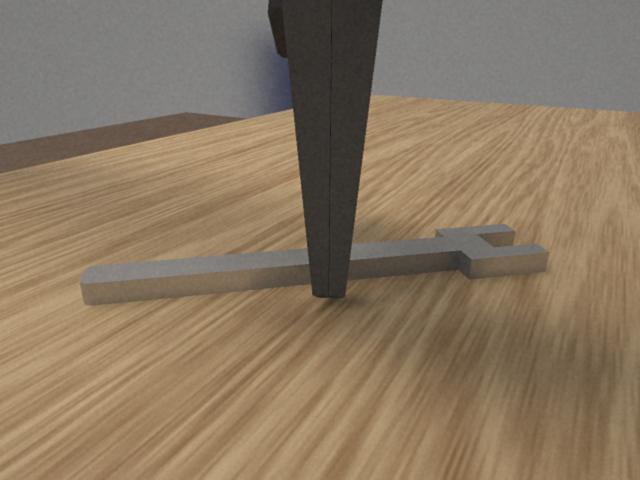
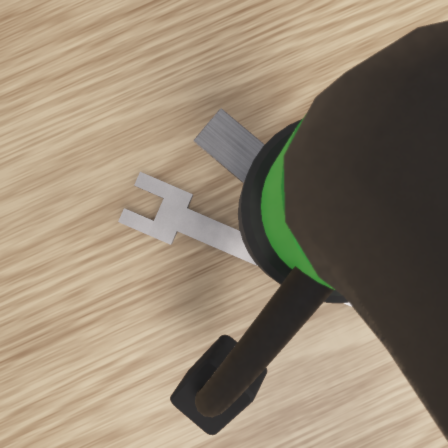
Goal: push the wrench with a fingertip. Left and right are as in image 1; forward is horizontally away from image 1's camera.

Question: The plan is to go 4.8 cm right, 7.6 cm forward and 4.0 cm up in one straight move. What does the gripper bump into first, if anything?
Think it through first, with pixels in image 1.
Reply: Path of the gripper's tip: (329, 291) to (423, 148)
Height above the table: 0.5 cm to 4.5 cm
Nothing is in the way.
Answer: Nothing
